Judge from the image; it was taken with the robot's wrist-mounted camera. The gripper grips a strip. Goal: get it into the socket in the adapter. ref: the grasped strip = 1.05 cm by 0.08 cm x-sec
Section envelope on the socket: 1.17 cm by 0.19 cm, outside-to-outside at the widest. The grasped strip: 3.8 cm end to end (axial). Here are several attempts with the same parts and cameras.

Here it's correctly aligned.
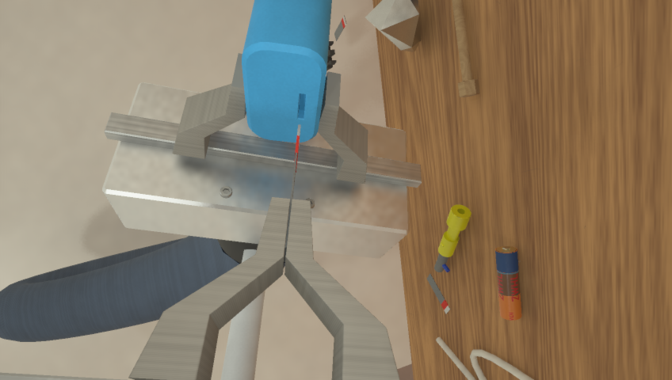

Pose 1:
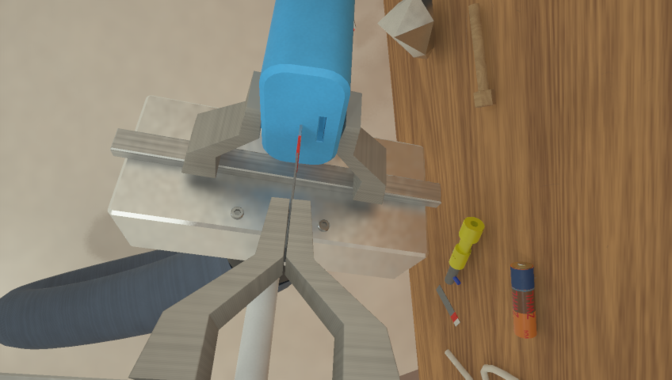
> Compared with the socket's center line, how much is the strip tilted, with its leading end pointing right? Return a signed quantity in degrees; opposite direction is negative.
0
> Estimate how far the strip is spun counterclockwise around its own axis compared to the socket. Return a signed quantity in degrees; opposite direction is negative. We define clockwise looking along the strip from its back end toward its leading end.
0
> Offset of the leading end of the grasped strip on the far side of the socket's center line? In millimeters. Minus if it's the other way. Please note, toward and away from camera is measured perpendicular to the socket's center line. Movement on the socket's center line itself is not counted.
4
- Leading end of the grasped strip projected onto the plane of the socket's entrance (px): (300, 135)

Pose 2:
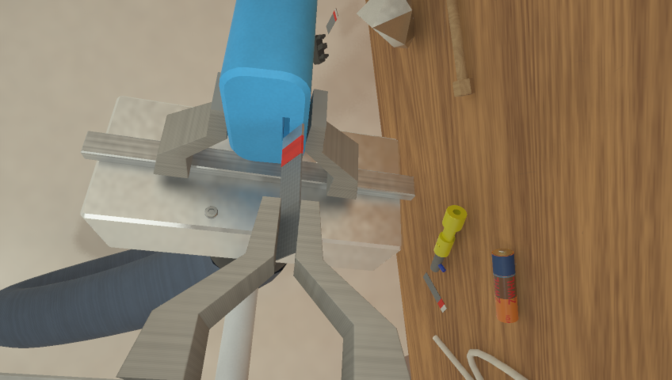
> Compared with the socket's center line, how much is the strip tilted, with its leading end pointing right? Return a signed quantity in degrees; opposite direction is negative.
-2
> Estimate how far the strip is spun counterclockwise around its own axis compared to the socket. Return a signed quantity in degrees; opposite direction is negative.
-31
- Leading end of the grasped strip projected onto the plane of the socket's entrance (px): (293, 130)

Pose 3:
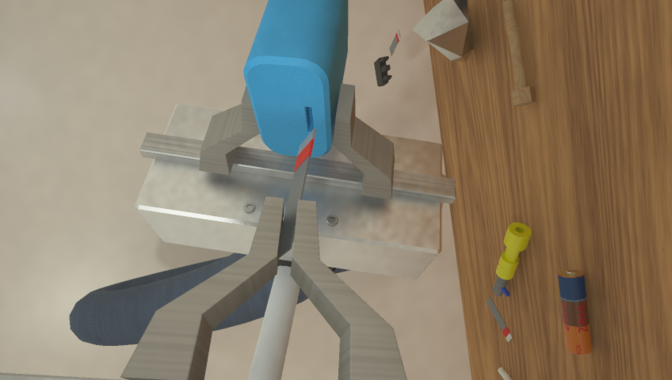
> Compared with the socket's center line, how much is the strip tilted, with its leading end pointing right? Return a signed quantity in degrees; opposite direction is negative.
0
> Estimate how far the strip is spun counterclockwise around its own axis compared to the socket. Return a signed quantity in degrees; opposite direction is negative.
-30
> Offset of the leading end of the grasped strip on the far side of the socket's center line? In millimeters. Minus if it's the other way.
1
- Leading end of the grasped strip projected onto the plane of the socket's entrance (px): (310, 123)

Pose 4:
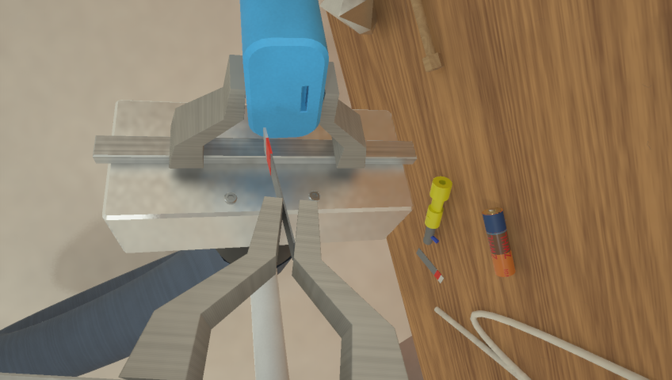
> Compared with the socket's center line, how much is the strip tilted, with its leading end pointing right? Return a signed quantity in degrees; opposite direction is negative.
-8
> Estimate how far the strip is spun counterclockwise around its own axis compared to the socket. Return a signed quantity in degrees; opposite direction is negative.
0
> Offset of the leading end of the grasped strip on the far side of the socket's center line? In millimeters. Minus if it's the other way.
2
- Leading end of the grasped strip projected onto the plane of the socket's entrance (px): (262, 108)

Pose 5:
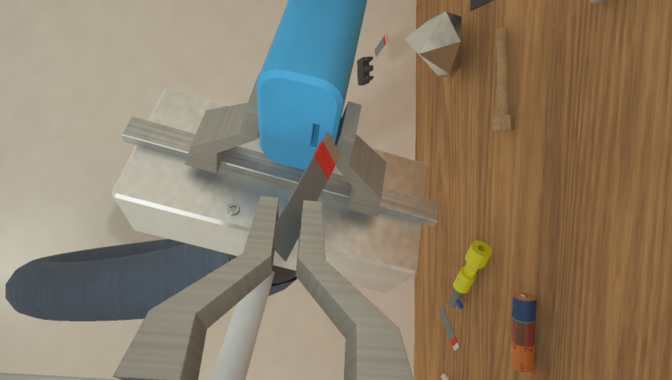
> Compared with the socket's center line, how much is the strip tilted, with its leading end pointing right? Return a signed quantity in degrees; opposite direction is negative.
12
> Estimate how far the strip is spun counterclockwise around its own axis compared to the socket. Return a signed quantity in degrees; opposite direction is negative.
30
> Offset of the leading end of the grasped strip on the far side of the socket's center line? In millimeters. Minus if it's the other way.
0
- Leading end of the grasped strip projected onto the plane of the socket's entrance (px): (334, 141)
